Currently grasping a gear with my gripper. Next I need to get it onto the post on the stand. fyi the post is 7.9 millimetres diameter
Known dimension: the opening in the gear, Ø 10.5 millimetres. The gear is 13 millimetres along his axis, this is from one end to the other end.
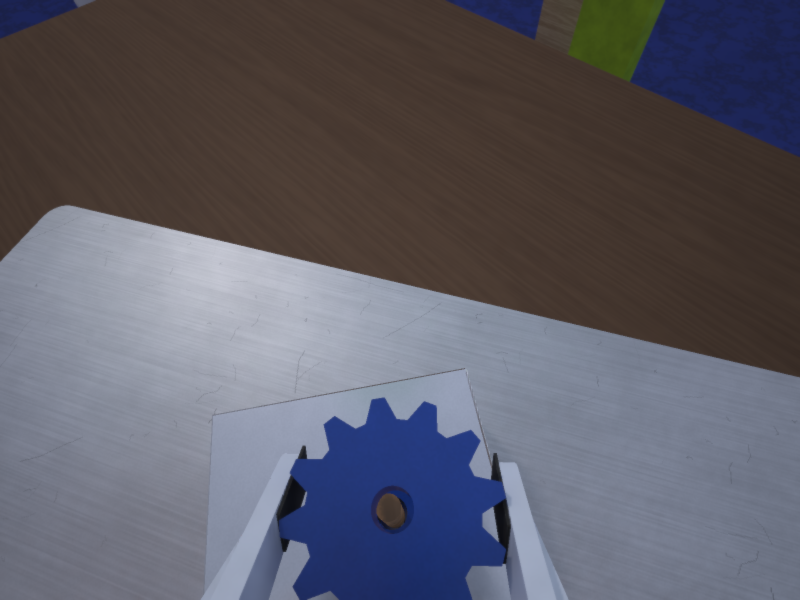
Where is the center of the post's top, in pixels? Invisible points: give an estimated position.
[388, 507]

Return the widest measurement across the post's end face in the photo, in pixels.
28

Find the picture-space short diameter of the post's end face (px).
25

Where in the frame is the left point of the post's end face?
[375, 507]

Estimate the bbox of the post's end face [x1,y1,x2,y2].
[375, 493, 401, 521]

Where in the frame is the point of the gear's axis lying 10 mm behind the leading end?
[393, 509]

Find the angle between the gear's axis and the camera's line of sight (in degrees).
4

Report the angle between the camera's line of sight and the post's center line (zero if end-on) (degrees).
6

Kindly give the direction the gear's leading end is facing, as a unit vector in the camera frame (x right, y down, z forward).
[0.05, 0.48, 0.88]

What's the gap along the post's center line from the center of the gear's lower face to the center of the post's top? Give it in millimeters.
Hard to tell when looking along the axis: roughly 7 to 22 mm. A look from the side would help.

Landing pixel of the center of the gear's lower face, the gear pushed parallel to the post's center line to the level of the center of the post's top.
[398, 516]

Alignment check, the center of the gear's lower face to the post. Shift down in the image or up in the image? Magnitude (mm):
2.5 mm up

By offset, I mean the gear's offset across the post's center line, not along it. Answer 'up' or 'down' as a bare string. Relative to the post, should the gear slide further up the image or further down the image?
up

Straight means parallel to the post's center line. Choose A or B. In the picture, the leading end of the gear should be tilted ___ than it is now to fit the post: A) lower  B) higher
A

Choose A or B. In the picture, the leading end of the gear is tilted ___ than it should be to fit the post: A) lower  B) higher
B
